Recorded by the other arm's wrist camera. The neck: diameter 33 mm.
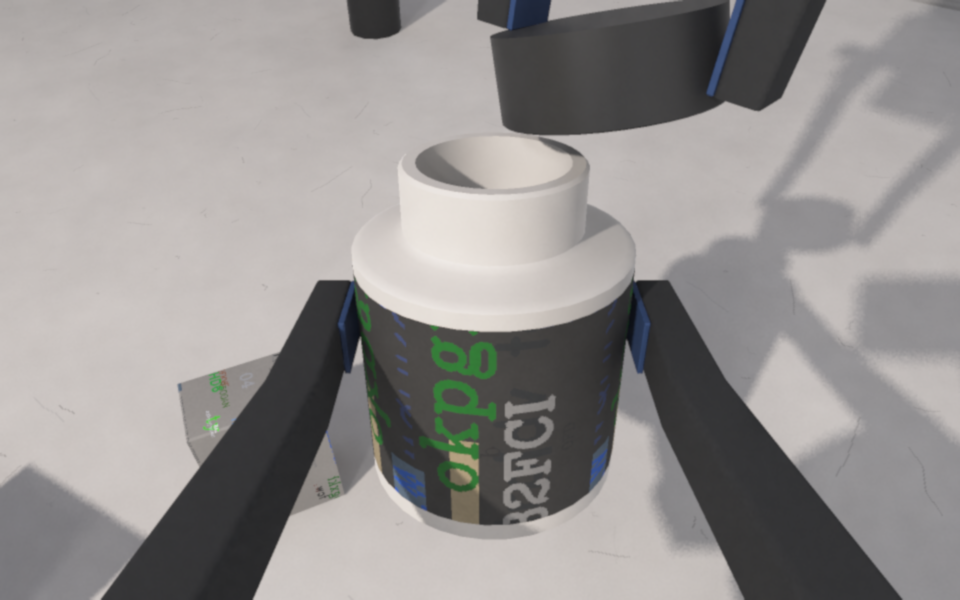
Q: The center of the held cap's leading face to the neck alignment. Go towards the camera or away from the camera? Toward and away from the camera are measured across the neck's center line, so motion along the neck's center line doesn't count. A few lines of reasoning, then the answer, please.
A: Leading end at (612, 107), neck at (493, 160)
Gap along the axis ≈ 8.8 mm
Pushed straight on, it lands at (607, 159)
Its miss has a component of 4.4 px away from the camera
Scale that way ≈ 1.93 px/mm
Offset = 4.4 / 1.93 = 2.3 mm
So: towards
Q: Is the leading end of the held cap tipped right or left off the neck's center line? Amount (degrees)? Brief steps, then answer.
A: Leading end at (612, 107)
10 mm back along its center line: (607, 44)
If it were straight, that would be at (618, 44)
The difference has a component of 10.2 px left
At about 6.35 px/mm, that's 10.2 / 6.35 = 1.6 mm
Its tail end leans asin(1.6 / 10) = 9° that way, so its leading end points right
So: 9 degrees right
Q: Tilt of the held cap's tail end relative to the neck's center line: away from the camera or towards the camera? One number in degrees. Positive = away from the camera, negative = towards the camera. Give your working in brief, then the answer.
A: If it were straight, the held cap would be seen about 75° from end-on
It's seen about 80° from end-on
Its tail end leans 80 - 75 = 5° away from the camera, so its leading end points towards the camera
So: 5
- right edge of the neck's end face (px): (586, 162)
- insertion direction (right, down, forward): [0.00, 0.86, 0.51]
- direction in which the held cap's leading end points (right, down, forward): [0.15, 0.90, 0.41]
